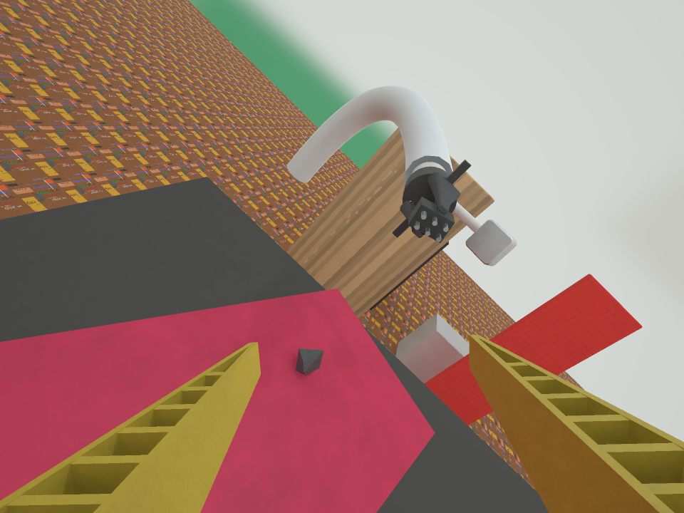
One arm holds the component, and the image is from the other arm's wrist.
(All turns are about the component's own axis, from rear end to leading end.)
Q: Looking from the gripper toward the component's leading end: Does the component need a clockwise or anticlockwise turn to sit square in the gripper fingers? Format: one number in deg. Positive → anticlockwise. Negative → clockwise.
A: 12
